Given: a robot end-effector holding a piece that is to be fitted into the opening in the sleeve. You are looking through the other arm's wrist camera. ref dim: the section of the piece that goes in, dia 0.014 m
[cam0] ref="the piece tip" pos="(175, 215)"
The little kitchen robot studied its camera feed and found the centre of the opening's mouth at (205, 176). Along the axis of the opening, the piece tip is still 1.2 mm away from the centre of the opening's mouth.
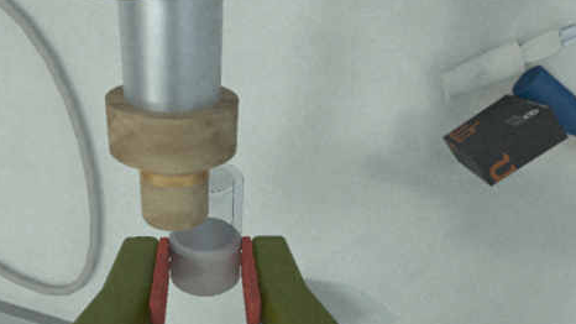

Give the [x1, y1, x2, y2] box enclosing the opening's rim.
[175, 163, 234, 191]
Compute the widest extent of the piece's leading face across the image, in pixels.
63 px
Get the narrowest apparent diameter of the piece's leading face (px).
31 px
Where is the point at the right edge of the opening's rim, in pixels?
(234, 176)
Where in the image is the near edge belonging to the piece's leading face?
(175, 231)
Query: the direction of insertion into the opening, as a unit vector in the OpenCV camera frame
[-0.04, 0.84, 0.54]
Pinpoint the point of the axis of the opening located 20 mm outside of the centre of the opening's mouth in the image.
(204, 97)
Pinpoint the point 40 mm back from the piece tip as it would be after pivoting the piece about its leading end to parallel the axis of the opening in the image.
(167, 17)
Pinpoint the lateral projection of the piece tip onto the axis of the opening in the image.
(205, 172)
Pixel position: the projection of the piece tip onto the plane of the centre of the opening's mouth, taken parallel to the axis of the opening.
(175, 219)
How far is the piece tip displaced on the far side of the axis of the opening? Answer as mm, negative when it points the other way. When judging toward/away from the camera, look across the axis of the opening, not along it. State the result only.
-19.3
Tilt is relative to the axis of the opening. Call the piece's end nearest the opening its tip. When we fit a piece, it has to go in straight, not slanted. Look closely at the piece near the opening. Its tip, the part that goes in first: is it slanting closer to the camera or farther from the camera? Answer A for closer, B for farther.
A
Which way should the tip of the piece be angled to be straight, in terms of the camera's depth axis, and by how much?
Away from the camera, 3°
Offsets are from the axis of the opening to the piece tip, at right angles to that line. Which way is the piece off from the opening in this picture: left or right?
left
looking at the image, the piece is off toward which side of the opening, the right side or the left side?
the left side
